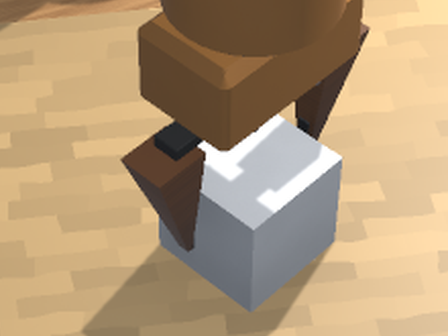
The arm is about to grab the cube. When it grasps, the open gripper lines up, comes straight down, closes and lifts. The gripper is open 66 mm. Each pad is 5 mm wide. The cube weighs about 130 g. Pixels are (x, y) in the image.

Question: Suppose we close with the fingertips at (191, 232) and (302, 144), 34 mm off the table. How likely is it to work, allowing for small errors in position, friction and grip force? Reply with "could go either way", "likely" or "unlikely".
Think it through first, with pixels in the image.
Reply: Way in: clear.
The fingers overlap it by 18 mm from their tips.
Width at the pads: 51 mm
Once gripped, the pads press on it head-on.
Weight: about 130 g
Center of mass: (248, 202), 2 mm horizontally from the middle of where it's gripped
The pads can hold that.
Answer: likely
